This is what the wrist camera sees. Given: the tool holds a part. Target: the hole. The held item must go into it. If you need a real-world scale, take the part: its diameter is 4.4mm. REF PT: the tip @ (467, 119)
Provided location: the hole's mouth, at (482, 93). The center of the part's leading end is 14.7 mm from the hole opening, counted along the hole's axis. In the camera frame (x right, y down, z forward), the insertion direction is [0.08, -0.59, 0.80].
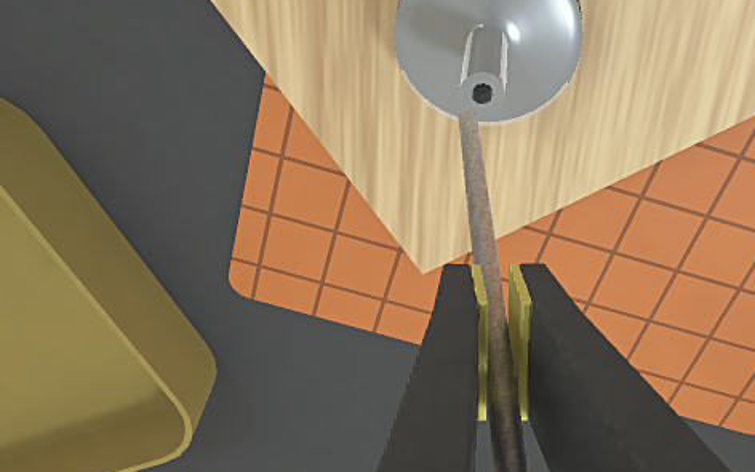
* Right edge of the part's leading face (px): (477, 119)
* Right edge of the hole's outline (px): (493, 94)
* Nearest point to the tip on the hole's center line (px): (479, 120)
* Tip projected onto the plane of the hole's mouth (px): (471, 92)
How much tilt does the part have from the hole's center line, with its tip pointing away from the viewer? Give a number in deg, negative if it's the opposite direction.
4
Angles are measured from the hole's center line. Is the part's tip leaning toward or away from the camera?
It's leaning away from the camera.
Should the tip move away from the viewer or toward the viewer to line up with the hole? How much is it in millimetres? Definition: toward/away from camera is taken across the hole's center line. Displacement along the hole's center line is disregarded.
0 mm
